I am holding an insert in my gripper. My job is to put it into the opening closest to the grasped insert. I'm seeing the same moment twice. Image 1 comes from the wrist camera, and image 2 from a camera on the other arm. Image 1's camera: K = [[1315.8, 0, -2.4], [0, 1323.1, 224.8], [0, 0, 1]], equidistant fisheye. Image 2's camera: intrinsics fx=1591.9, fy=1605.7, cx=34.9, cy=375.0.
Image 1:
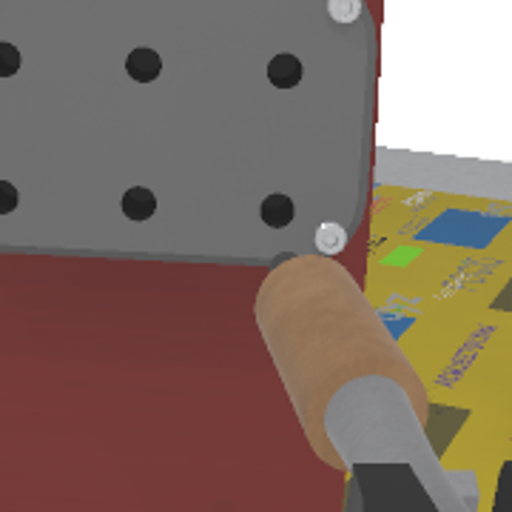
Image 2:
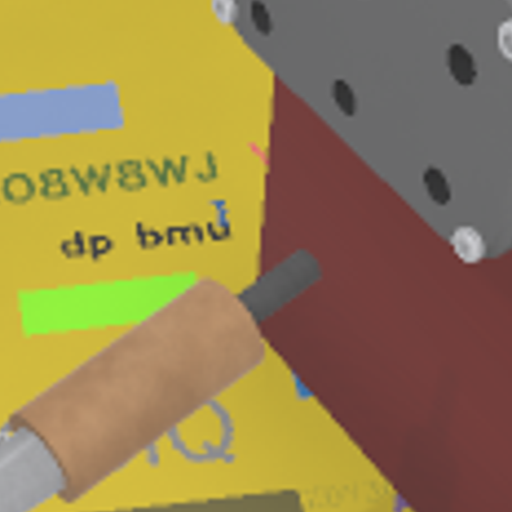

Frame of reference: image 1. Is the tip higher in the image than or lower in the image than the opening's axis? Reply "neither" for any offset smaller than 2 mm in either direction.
lower
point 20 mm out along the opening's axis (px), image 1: x=284, y=242
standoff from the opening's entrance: 2.10 cm
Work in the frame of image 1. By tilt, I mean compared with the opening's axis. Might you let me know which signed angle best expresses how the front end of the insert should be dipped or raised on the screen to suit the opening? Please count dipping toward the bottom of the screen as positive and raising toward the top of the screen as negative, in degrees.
+5°
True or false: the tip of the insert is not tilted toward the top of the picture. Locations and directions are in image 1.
False
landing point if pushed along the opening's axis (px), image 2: x=434, y=204
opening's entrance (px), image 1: x=277, y=210
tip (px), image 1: x=285, y=267
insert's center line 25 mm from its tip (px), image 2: x=167, y=367
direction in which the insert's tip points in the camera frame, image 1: [0.01, -0.31, 0.95]
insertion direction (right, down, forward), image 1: [0.16, -0.23, 0.96]
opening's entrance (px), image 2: x=436, y=186
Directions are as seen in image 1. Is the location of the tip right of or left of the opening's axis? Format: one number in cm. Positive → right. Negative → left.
+0.03
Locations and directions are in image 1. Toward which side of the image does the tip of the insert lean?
Left
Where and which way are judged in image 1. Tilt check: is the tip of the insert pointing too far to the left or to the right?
left
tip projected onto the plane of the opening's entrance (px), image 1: x=278, y=231
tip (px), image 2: x=309, y=264
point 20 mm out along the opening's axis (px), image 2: x=316, y=243
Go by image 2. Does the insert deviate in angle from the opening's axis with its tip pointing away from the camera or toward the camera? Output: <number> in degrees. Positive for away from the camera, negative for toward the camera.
+1
